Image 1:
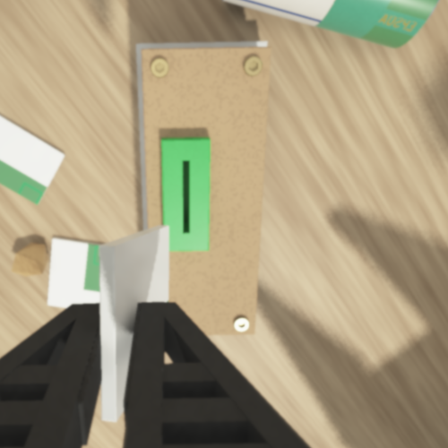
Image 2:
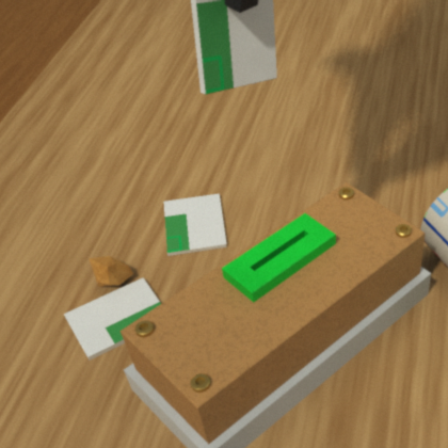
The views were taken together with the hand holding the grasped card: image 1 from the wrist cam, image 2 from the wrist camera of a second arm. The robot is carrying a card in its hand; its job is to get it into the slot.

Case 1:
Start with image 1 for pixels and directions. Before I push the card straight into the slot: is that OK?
Not yet. Tilt the card's back end 13 degrees right and 12 degrees toward the bottom of the picture, pivoting on its leading end. Shift the card 6.6 mm right and 2.7 mm toward the top of the picture. Then slide it straight in.
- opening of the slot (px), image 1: [186, 198]
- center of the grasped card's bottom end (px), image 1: [163, 285]
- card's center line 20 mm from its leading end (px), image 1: [134, 311]
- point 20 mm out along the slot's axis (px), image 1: [188, 215]
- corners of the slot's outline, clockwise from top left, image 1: [182, 160], [189, 160], [190, 233], [182, 233]
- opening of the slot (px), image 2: [280, 249]
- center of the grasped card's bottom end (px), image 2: [240, 85]
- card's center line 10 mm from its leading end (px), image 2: [237, 46]
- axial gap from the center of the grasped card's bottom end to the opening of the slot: 60.3 mm
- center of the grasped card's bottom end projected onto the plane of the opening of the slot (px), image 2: [261, 244]
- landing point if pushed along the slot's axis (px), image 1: [166, 206]

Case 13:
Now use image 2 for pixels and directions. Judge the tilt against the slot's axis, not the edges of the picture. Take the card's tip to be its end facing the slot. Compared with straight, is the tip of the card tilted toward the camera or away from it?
The tip is tilted 18° toward the camera.

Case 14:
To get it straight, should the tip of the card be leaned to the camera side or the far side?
Lean it 18° to the far side.
